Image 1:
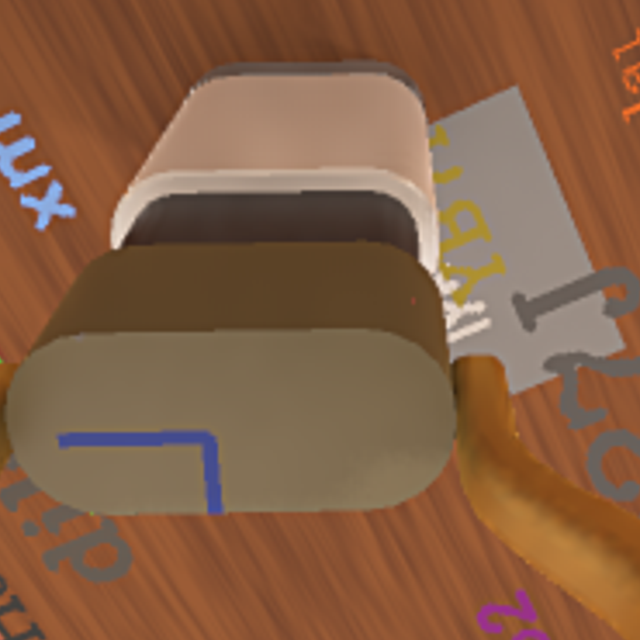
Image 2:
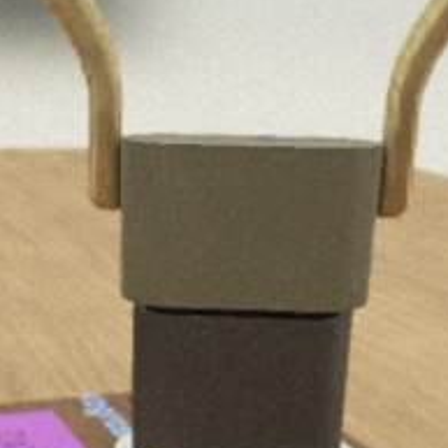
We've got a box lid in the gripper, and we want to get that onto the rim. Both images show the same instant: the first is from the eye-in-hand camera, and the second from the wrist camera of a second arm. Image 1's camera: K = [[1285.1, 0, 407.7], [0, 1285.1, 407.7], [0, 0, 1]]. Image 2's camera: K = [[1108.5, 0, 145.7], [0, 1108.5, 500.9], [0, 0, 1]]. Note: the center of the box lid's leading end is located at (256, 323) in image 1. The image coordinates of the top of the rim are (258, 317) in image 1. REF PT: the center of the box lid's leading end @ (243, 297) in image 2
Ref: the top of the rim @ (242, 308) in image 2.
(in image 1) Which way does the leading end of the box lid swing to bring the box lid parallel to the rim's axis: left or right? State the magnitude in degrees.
0°
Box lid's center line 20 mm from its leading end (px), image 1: (237, 402)
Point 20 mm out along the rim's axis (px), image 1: (239, 394)
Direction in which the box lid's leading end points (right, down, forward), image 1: [-0.02, -0.43, 0.90]
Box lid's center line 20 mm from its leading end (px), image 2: (249, 170)
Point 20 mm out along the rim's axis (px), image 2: (249, 183)
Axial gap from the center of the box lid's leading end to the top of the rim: 2 mm
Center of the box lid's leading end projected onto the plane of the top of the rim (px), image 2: (242, 308)
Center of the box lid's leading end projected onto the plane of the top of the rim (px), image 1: (258, 317)
